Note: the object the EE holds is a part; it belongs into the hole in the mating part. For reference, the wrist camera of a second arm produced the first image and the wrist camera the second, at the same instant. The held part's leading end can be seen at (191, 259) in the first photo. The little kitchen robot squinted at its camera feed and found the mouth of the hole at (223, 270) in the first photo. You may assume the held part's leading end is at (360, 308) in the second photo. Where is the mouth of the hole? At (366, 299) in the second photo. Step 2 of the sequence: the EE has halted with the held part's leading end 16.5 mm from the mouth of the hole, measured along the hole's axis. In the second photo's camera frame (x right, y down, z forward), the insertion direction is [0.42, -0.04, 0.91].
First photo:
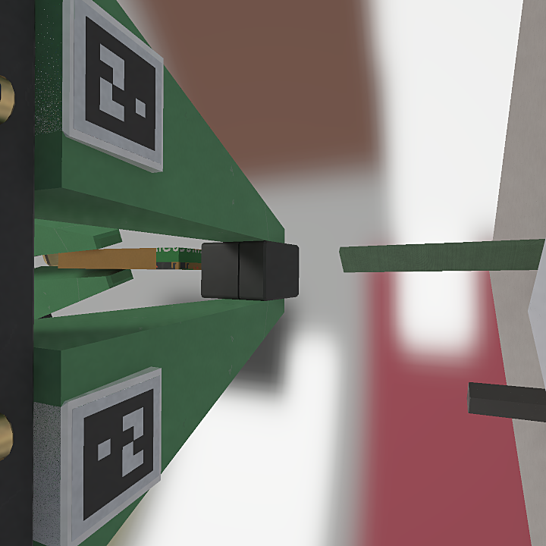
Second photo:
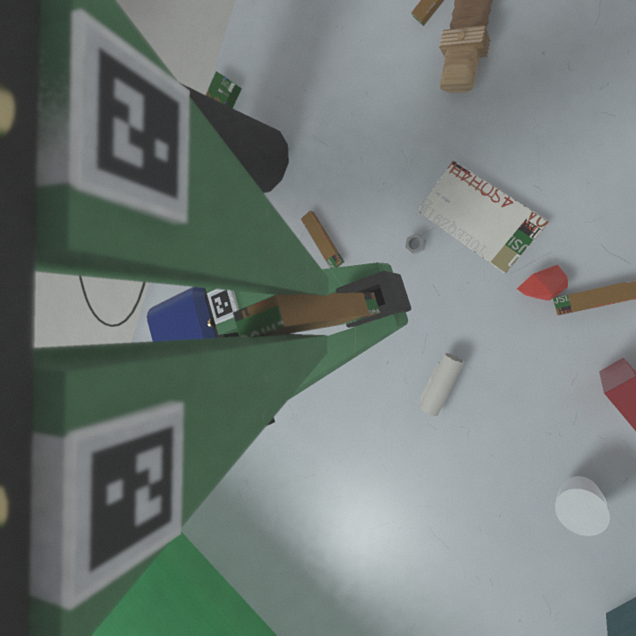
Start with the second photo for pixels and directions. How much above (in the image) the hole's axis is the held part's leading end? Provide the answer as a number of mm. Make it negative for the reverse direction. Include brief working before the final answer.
Tip at (360, 308), hole at (366, 299)
Gap along the axis ≈ 16.5 mm
Pushed straight in, it lands at (373, 307)
Its miss has a component of 8.1 px toward the bottom of the picture
Scale that way ≈ 2.39 px/mm
Offset = 8.1 / 2.39 = 3.4 mm
Answer: -3.4
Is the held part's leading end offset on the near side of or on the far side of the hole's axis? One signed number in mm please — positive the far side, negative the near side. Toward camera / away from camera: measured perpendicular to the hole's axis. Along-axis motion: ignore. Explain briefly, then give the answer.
The second photo: tip at (360, 308), hole at (366, 299)
The first photo: tip at (191, 259), hole at (223, 270)
Let g be the gap along the axis, d the offset away from the second photo's camera, and s the offset downward in the second photo
s ≈ 3.4 mm
In the second photo it looks 2.1 mm out along the axis: 0.32 g + 0.95 d - 0.03 s = 2.1
In the first photo it looks 12.0 mm out along the axis: 0.8 g + 0.57 d + 0.17 s = 12.0
Solving: g = 16.6 mm, d = -3.3 mm
Answer: -3.3
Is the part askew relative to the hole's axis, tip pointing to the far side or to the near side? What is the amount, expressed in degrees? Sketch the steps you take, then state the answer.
Tip at (360, 308)
50 mm back along its center line: (291, 315)
If it were straight, that would be at (301, 311)
The difference has a component of 10.3 px to the far side
At about 3.15 px/mm, that's 10.3 / 3.15 = 3.3 mm
Its back end leans asin(3.3 / 50) = 4° that way, so its tip points to the near side
Answer: 4° to the near side
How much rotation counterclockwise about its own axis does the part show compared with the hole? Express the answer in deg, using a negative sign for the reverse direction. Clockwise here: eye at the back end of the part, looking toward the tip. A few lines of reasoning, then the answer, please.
Across its tip, its midline runs from (357, 298) to (363, 318)
Matched to the hole, that would run from (357, 298) to (363, 318)
So it's rolled about 0°
Answer: 0
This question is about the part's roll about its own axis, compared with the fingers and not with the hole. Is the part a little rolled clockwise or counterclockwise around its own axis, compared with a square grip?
counterclockwise
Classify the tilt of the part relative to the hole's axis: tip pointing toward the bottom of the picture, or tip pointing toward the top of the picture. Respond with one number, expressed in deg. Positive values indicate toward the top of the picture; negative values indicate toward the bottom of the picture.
1
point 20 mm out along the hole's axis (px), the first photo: (180, 270)
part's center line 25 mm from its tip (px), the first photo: (141, 259)
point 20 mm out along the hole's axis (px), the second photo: (349, 299)
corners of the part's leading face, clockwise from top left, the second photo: (341, 304), (373, 292), (380, 312), (347, 323)
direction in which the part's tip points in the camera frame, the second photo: [0.48, -0.06, 0.88]
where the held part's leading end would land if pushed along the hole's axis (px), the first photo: (227, 258)
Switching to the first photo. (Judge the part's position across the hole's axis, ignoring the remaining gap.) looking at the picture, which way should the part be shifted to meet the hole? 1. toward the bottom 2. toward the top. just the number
1
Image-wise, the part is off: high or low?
High
